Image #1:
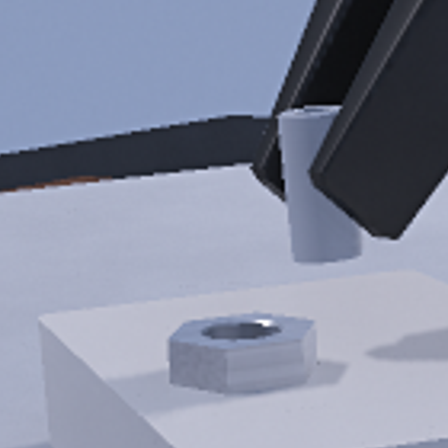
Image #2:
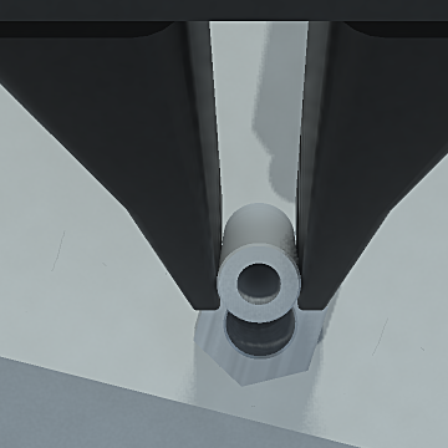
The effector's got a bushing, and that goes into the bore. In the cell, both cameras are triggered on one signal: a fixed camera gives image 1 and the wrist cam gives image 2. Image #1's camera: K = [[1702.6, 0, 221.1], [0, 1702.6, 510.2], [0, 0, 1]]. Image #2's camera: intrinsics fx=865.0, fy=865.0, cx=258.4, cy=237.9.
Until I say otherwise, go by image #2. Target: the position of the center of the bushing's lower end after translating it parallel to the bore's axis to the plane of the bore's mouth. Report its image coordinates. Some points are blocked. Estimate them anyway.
(257, 225)

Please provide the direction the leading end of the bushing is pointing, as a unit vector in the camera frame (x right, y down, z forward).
[0.00, -0.28, 0.96]

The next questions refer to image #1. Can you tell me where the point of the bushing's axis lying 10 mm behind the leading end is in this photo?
(320, 181)

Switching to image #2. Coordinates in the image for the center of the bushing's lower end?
(258, 237)

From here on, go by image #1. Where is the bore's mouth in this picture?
(242, 329)

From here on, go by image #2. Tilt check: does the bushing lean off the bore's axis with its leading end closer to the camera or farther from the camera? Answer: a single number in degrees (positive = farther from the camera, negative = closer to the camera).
-3

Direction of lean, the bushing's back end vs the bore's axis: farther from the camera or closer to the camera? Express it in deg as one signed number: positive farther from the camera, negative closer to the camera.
3

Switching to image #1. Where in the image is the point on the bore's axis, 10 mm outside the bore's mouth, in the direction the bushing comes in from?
(238, 254)

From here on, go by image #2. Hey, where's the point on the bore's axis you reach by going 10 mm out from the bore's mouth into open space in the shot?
(263, 348)

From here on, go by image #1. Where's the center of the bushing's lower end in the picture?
(328, 255)

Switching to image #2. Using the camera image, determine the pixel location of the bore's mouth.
(260, 324)

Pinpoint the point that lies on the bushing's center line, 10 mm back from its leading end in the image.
(258, 259)

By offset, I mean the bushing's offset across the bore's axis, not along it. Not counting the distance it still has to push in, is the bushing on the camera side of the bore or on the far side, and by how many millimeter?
On the camera side, 14.9 mm.

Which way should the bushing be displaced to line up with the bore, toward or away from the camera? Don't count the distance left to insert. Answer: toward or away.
away

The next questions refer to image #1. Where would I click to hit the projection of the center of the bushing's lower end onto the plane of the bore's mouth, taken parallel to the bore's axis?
(330, 310)
